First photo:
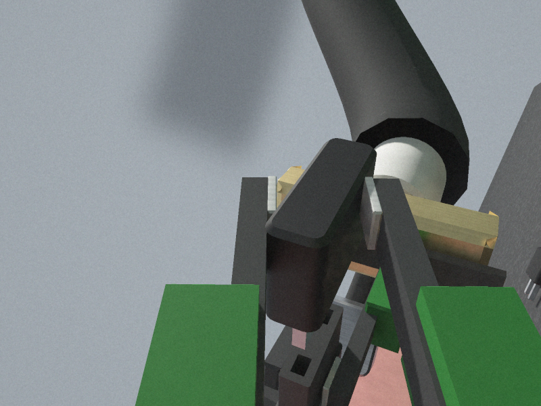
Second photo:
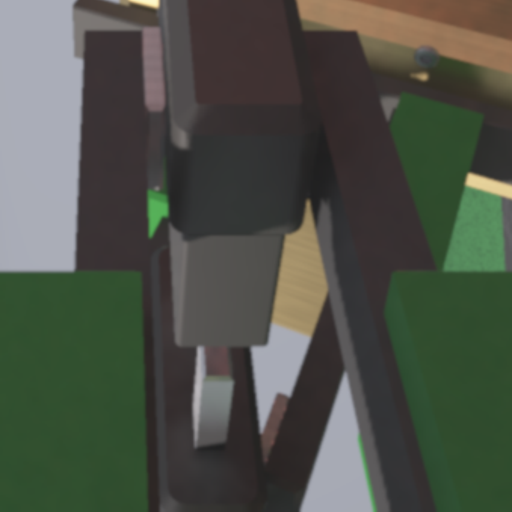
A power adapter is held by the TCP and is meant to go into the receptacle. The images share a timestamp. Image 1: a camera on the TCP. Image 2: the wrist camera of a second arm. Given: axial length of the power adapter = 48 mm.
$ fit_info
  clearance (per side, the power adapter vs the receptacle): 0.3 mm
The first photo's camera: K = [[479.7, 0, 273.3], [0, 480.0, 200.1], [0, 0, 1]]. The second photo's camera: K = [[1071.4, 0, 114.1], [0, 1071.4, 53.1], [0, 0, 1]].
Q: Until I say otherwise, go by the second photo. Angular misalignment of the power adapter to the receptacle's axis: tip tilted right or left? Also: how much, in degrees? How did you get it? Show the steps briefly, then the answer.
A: Tip at (210, 287)
30 mm back along its center line: (199, 404)
If it were straight, that would be at (199, 405)
The difference has a component of 0.7 px right
At about 6.48 px/mm, that's 0.7 / 6.48 = 0.1 mm
Its tail end leans asin(0.1 / 30) = 0° that way
Answer: 0 degrees
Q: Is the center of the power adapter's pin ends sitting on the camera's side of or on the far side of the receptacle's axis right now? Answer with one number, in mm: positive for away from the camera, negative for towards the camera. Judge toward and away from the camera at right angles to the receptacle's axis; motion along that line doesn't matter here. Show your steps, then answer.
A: Tip at (210, 287), receptacle at (211, 225)
Gap along the axis ≈ 17.5 mm
Pushed straight in, it lands at (218, 202)
Its miss has a component of 23.9 px away from the camera
Scale that way ≈ 6.12 px/mm
Offset = 23.9 / 6.12 = 3.9 mm
Answer: +3.9
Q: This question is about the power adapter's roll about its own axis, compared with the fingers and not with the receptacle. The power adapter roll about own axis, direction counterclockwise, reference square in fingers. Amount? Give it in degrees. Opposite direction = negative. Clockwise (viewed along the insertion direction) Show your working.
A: Across its tip, its midline runs from (195, 287) to (224, 287)
Square in the fingers, that would run from (196, 282) to (224, 292)
So it's rolled about 24° clockwise
Answer: -24
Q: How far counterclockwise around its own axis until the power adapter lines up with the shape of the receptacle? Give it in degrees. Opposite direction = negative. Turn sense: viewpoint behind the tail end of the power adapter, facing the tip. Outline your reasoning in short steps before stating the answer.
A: Across its tip, its midline runs from (195, 287) to (224, 287)
Matched to the receptacle, that would run from (195, 287) to (224, 287)
So it's rolled about 0°
Answer: 0
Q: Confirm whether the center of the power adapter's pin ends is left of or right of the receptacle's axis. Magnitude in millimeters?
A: 0.6 mm right
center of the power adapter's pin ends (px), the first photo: (315, 312)
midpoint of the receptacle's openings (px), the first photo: (313, 338)
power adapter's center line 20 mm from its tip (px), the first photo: (319, 265)
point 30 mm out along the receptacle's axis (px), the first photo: (318, 274)
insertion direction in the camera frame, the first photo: [-0.01, 0.81, 0.59]
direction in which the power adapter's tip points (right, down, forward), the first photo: [-0.01, 0.80, 0.59]
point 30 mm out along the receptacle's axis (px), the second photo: (199, 363)
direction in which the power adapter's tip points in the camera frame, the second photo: [0.00, -0.75, -0.66]
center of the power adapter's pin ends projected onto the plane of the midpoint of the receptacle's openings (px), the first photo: (312, 348)
